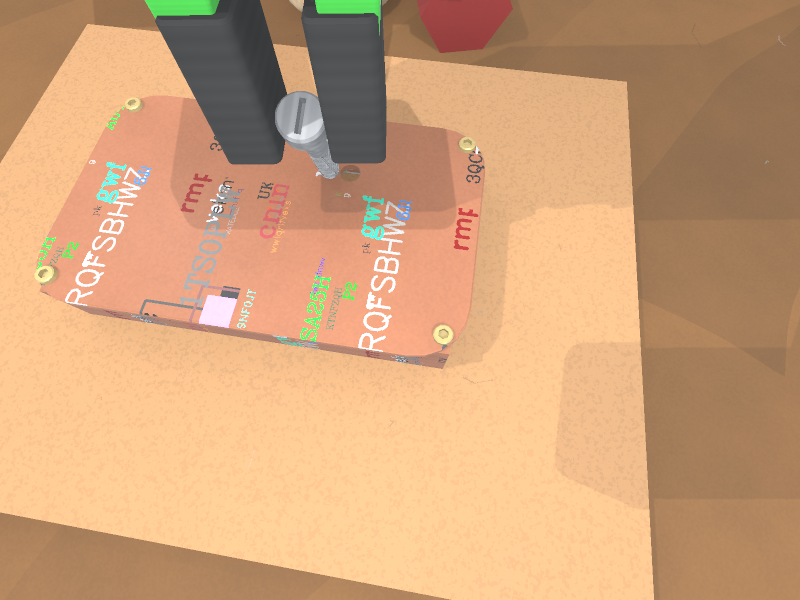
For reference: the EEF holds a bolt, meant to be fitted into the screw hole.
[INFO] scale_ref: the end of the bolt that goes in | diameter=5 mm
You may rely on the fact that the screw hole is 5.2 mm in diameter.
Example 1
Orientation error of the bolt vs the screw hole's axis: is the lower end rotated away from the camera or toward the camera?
away
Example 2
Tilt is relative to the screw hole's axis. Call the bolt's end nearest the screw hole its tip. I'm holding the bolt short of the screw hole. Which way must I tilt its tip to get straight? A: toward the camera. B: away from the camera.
A
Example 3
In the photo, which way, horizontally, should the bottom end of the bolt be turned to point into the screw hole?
Left
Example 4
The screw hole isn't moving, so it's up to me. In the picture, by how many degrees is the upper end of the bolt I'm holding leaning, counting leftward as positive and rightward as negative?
4°
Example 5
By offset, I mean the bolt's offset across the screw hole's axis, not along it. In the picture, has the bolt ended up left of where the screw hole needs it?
Yes
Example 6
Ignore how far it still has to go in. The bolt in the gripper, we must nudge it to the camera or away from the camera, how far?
To the camera, 2 mm.
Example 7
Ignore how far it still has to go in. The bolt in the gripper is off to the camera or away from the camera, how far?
Away from the camera, 2 mm.
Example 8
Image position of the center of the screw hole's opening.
(350, 173)
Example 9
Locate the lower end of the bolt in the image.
(329, 169)
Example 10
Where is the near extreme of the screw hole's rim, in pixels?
(352, 181)
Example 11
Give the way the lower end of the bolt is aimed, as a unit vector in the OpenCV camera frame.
[0.00, 0.00, 1.00]
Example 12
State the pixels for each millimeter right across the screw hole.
3.9
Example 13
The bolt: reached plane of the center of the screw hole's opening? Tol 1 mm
yes
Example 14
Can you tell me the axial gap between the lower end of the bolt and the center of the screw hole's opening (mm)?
1 mm
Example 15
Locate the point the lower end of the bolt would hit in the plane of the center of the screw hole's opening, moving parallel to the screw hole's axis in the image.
(330, 172)
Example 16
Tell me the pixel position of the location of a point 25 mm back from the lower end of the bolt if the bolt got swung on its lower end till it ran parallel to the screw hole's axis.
(307, 85)
